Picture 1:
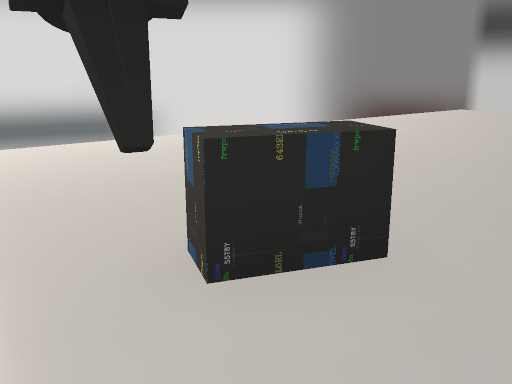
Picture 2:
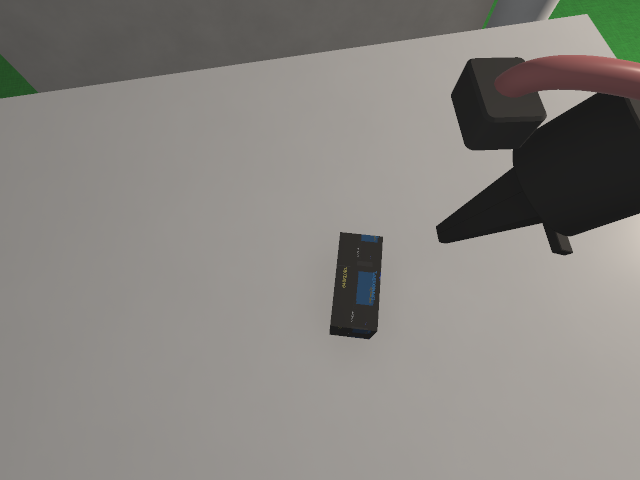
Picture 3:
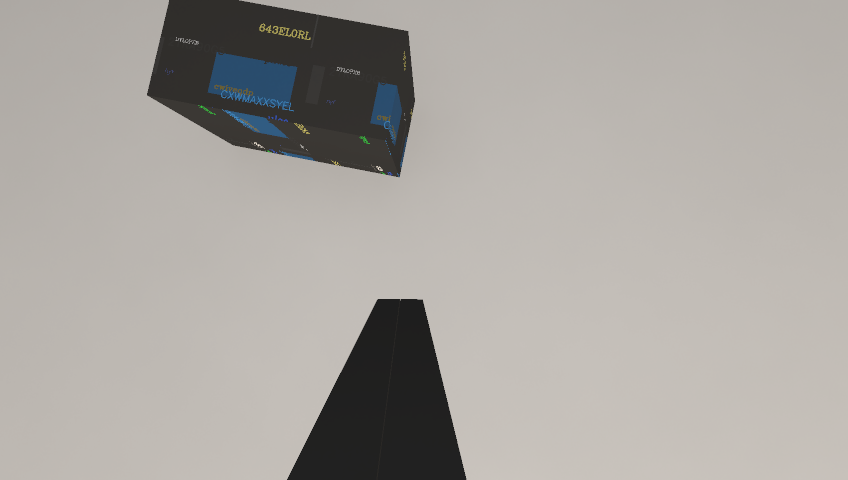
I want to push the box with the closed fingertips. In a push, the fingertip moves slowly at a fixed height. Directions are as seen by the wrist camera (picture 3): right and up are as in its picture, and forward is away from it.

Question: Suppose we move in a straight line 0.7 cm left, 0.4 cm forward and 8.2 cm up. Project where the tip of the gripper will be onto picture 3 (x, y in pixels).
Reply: (380, 71)

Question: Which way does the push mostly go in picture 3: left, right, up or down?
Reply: up

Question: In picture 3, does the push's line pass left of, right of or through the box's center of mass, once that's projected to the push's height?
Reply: Right of it

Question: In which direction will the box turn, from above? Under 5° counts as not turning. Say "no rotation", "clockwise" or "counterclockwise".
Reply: counterclockwise

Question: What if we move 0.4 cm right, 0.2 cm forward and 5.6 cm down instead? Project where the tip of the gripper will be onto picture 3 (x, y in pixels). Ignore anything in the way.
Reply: (413, 469)

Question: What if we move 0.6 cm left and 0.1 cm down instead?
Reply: (383, 308)

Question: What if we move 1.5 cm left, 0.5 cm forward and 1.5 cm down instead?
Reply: (358, 346)

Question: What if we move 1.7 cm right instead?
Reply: (450, 306)
